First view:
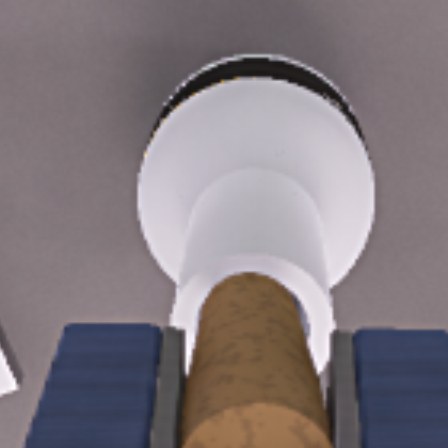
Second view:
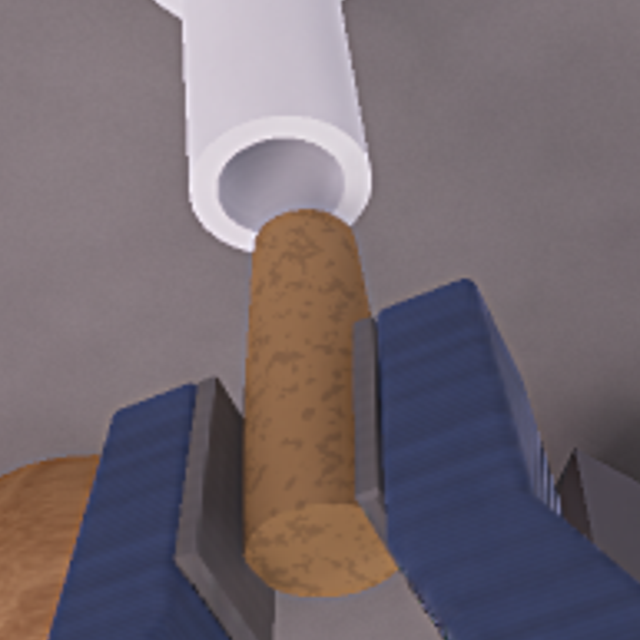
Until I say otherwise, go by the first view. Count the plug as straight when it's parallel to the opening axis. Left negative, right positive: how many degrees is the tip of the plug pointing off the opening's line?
-2°
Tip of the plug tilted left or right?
Left
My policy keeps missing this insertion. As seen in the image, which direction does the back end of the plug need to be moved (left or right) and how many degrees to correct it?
Left, 2 degrees
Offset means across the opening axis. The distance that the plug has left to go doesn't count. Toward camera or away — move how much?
3.9 mm away from the camera.
